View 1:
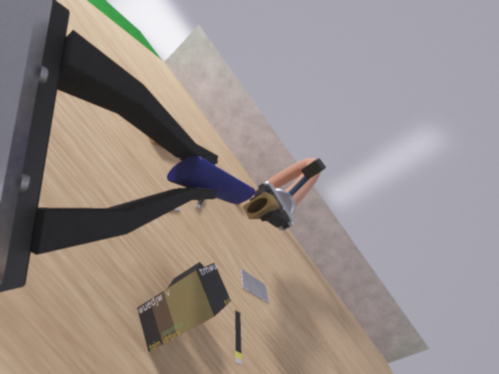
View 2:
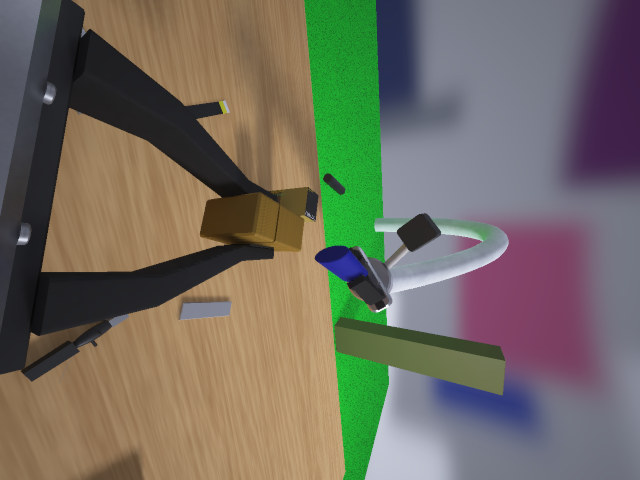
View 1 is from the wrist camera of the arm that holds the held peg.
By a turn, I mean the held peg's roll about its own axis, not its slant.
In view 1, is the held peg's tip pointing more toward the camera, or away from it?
away

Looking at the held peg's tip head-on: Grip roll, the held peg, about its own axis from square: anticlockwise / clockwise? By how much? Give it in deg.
clockwise, 18°

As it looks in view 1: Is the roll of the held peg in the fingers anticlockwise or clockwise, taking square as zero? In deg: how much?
anticlockwise, 18°

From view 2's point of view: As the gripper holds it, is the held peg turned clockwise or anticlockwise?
clockwise
